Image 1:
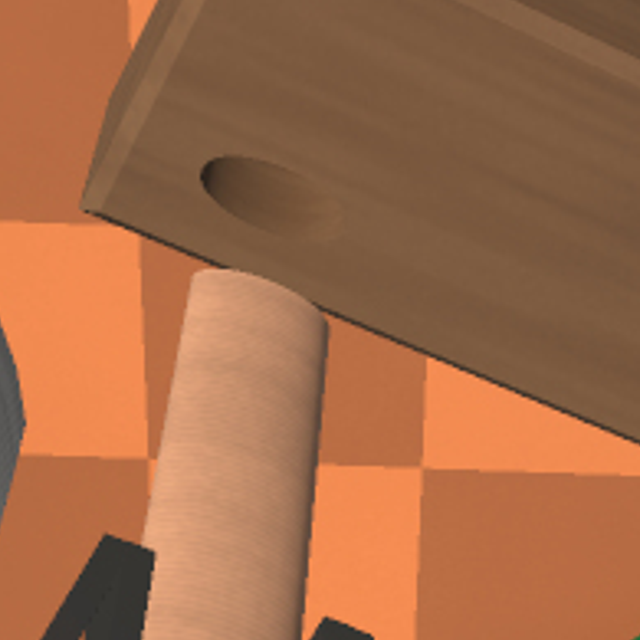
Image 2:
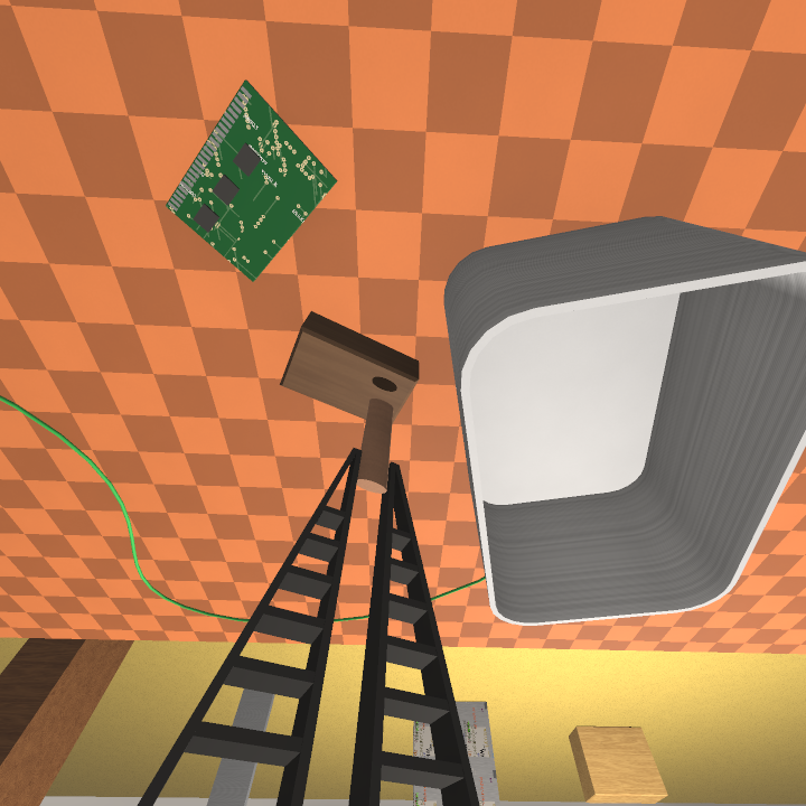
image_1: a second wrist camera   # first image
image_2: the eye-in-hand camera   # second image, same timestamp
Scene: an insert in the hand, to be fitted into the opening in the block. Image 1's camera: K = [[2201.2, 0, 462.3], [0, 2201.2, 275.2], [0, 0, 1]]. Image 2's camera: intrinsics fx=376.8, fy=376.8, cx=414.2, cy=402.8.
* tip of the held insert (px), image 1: (261, 305)
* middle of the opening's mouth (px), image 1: (274, 199)
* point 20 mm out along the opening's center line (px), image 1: (253, 347)
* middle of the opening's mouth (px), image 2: (384, 384)
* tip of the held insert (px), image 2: (381, 404)
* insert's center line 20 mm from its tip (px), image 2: (377, 434)
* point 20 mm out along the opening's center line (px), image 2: (381, 409)
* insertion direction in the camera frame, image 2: [0.00, -0.55, 0.83]
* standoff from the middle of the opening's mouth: 16 mm
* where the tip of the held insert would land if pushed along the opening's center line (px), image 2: (384, 385)
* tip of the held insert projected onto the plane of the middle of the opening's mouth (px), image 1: (276, 192)

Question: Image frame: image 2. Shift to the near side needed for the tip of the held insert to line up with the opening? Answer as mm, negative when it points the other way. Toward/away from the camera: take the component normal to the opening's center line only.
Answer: 1

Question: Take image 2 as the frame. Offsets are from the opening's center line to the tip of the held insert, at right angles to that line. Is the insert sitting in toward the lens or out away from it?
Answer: out

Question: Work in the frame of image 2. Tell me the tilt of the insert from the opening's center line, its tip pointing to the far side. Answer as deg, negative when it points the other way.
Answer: -0.2
